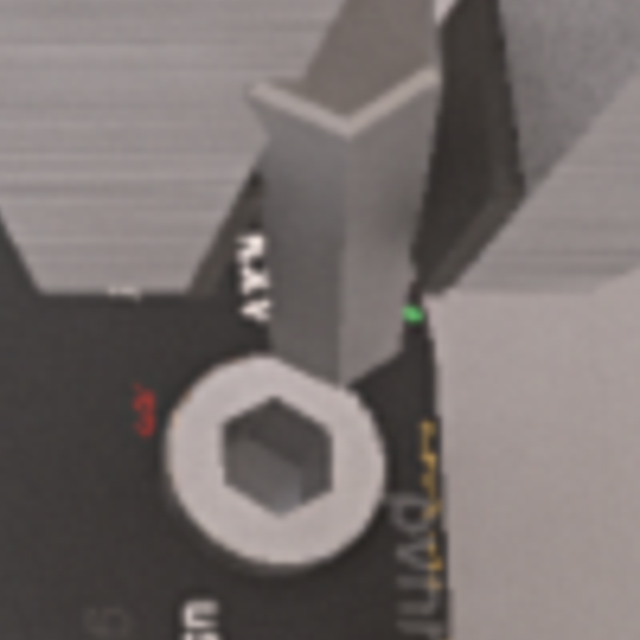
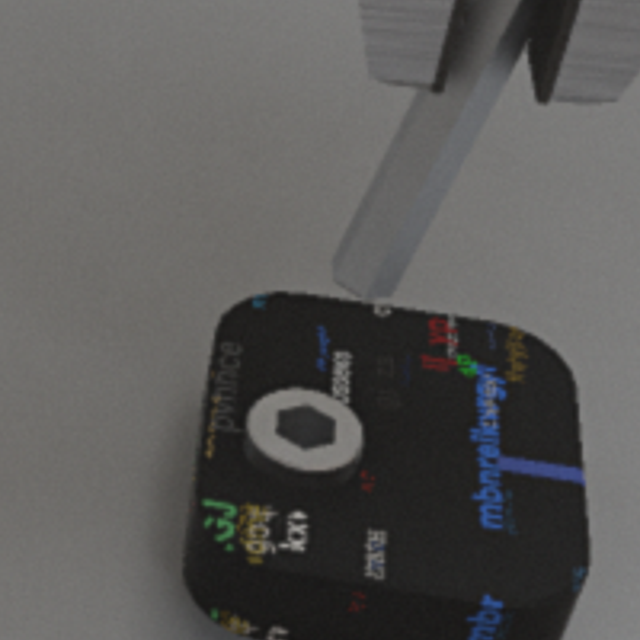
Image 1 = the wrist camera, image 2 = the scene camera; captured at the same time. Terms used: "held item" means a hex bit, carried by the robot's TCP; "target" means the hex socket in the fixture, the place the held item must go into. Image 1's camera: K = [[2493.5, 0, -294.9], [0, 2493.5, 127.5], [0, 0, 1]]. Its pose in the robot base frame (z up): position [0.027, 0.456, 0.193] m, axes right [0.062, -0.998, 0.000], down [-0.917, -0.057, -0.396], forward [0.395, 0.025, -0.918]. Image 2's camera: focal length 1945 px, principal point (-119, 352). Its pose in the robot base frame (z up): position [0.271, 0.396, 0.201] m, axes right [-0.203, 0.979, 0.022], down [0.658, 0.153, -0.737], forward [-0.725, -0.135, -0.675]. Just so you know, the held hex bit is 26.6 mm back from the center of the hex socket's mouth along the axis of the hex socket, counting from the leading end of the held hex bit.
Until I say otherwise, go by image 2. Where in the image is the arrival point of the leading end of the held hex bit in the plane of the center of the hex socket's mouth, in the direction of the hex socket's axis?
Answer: (321, 434)
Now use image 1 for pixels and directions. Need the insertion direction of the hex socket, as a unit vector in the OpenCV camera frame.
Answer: [0.00, 0.40, 0.92]
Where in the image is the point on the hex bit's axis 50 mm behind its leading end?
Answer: (337, 97)
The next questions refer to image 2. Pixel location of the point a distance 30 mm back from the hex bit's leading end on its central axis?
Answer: (466, 76)
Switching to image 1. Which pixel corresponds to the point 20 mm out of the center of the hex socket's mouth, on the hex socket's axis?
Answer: (342, 370)
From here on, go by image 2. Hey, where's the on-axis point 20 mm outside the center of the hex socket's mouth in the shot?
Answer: (332, 314)
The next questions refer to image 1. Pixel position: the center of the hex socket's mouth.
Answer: (277, 456)
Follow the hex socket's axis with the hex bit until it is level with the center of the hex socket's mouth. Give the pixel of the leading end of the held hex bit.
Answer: (246, 442)
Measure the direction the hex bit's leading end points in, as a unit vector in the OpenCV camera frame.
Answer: [0.23, 0.27, 0.94]
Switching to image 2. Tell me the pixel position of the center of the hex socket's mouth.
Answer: (306, 426)
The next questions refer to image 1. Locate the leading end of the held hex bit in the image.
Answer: (332, 322)
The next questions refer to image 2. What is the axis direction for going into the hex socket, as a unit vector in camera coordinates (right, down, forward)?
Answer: [-0.02, 0.74, 0.68]
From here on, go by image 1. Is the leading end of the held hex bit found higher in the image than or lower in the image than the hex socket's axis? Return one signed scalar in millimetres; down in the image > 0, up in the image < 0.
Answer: -1.0
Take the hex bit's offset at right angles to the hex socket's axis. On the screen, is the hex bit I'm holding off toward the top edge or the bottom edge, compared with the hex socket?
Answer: top
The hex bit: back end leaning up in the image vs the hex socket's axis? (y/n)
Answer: No
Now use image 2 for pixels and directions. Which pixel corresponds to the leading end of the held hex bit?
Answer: (359, 282)
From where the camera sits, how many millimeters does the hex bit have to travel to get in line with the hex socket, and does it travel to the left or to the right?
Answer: 2.2 mm, to the left
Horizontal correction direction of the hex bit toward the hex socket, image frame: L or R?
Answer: L
